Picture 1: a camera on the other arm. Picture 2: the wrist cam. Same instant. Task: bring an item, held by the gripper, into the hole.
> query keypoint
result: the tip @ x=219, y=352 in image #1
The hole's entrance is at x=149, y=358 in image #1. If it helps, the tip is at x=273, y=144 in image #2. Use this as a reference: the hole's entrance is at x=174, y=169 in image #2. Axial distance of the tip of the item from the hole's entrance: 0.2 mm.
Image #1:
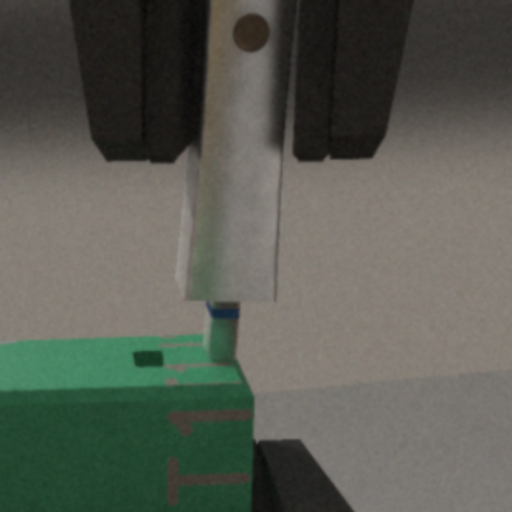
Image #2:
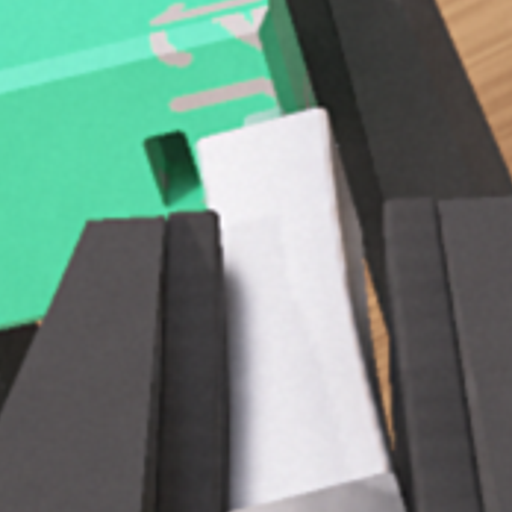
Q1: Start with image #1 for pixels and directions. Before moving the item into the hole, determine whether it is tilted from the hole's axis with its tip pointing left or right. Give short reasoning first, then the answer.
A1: Tip at x=219, y=352
20 mm back along its center line: x=240, y=67
If it were straight, that would be at x=225, y=67
The difference has a component of 15.0 px right
At about 14.74 px/mm, that's 15.0 / 14.74 = 1.0 mm
Its back end leans asin(1.0 / 20) = 3° that way, so its tip points left
Answer: left
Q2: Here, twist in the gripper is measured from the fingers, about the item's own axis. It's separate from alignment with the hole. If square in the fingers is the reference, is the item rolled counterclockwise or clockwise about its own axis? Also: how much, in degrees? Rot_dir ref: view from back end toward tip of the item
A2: 12° counterclockwise
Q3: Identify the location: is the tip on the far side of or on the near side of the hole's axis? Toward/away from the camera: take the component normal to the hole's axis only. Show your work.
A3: Image #1: tip at x=219, y=352, hole at x=149, y=358
Image #2: tip at x=273, y=144, hole at x=174, y=169
Let g be the gap along the axis, d the offset away from image #1's camera, and s the offset to the right in image #1
s ≈ 5.3 mm
In image #1 it looks 0.4 mm out along the axis: 0.96 g + 0.28 d - 0.01 s = 0.4
In image #2 it looks -1.5 mm out along the axis: 0.5 g - 0.84 d - 0.19 s = -1.5
Solving: g = 0.3 mm, d = 0.7 mm
Answer: far side
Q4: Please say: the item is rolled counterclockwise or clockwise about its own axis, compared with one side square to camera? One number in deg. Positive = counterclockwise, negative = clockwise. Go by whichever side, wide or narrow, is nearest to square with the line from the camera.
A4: +8
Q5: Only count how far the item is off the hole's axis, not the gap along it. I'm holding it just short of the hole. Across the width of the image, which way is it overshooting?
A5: To the right.
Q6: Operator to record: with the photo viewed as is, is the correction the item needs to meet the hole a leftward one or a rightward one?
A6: Leftward
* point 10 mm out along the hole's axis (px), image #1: x=148, y=223
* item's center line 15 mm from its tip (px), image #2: x=295, y=302
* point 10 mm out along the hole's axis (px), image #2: x=170, y=274
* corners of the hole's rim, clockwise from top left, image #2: x=140, y=138, x=184, y=128, x=207, y=200, x=164, y=210
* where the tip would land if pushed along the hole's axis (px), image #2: x=273, y=142
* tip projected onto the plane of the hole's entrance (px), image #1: x=219, y=355
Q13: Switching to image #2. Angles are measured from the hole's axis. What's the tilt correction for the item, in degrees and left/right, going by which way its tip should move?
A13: 3° right
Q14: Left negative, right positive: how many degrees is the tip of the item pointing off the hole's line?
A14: -3°
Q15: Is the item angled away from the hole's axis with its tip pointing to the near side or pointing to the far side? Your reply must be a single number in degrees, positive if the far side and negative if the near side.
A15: +1
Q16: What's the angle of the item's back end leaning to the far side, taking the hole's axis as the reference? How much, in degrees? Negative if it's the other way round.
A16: -1
